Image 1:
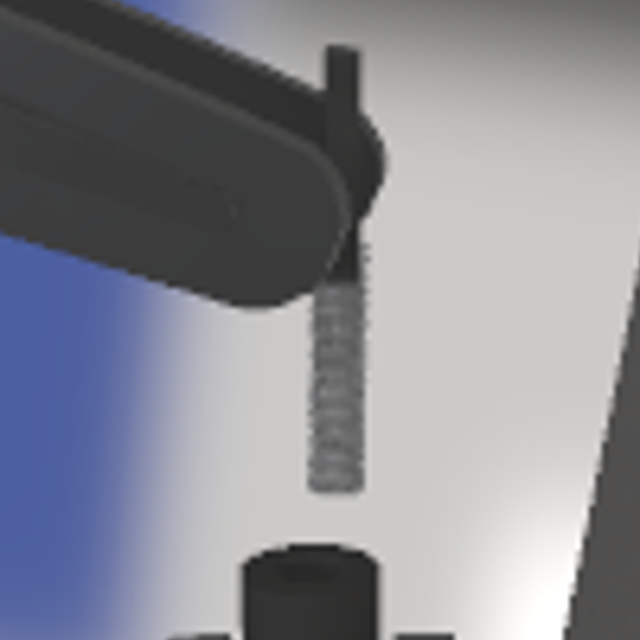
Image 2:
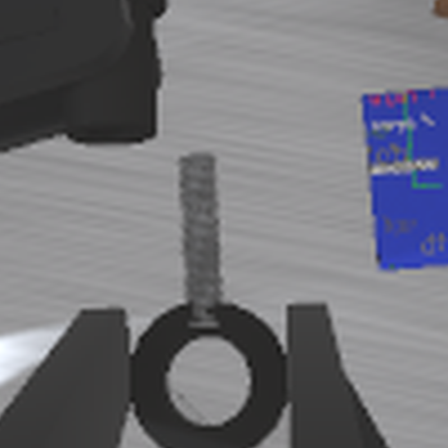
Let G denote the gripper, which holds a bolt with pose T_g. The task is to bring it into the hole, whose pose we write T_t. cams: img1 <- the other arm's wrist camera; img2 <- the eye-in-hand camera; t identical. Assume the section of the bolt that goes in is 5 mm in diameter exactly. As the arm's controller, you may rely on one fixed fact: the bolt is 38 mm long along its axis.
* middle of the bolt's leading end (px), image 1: (336, 489)
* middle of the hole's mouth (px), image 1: (309, 569)
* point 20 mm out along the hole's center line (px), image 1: (302, 327)
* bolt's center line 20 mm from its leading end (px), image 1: (339, 259)
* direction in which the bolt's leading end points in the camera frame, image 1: [-0.03, 0.90, 0.43]
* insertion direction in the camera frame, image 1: [0.00, 0.89, 0.45]
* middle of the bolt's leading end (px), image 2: (197, 156)
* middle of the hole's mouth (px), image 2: (110, 134)
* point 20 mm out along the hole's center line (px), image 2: (112, 293)
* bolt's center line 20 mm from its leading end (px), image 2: (204, 317)
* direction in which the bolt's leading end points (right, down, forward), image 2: [-0.05, -1.00, 0.03]
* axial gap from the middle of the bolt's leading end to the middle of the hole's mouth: 3 mm
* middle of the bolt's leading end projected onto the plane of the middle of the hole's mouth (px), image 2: (196, 132)
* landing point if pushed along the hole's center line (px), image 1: (337, 523)

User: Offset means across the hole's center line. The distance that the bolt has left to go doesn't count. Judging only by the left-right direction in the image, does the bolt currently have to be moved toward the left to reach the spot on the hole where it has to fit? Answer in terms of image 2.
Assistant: Yes

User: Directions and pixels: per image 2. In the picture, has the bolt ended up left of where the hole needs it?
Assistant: No

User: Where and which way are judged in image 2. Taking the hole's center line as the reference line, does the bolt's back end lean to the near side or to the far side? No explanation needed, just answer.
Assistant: far side

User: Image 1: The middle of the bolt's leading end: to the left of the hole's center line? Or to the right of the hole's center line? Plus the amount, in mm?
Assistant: right, 2 mm
